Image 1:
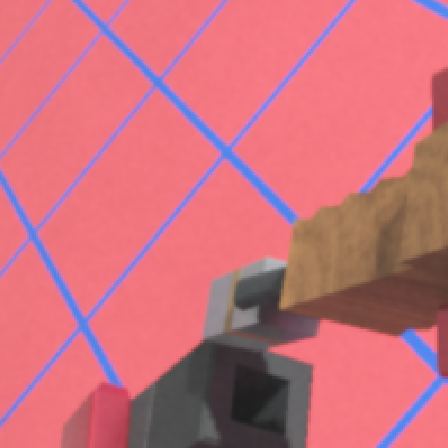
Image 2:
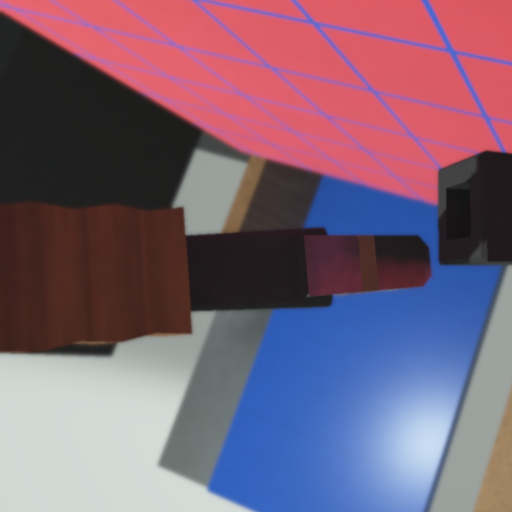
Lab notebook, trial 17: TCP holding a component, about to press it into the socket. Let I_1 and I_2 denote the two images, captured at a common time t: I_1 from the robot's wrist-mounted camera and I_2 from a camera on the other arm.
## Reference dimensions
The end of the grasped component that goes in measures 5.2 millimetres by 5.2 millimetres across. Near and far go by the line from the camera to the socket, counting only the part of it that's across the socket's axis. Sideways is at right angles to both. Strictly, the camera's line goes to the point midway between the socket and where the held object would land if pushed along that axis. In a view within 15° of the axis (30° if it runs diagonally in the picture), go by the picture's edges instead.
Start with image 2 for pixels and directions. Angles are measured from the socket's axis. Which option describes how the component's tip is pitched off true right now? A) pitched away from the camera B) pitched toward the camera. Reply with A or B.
A
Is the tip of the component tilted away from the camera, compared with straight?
Yes
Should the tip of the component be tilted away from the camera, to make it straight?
No
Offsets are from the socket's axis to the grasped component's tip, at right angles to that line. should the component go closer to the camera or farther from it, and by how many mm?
closer to the camera, 5.3 mm
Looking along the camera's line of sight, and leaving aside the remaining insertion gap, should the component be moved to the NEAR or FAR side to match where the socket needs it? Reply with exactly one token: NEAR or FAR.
NEAR
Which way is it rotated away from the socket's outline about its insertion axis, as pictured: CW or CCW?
CCW
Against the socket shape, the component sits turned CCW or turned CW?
CCW
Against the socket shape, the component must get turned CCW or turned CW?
CW
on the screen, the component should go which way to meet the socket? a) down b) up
b
